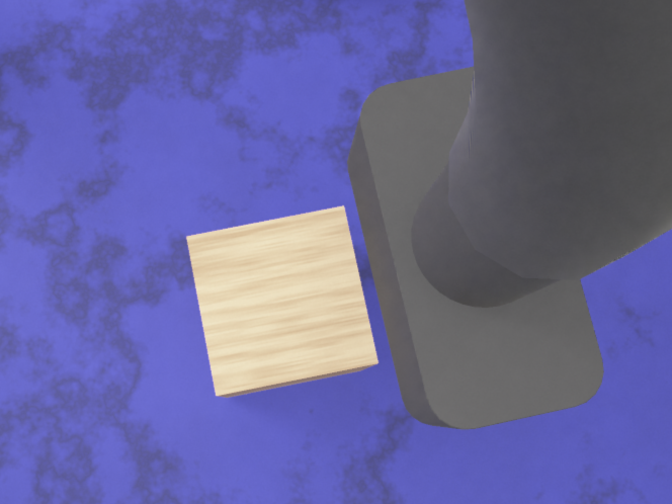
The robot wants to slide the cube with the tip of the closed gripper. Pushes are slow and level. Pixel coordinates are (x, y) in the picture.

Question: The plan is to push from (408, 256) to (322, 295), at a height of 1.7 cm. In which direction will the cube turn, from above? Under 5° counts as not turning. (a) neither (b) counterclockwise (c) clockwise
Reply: a
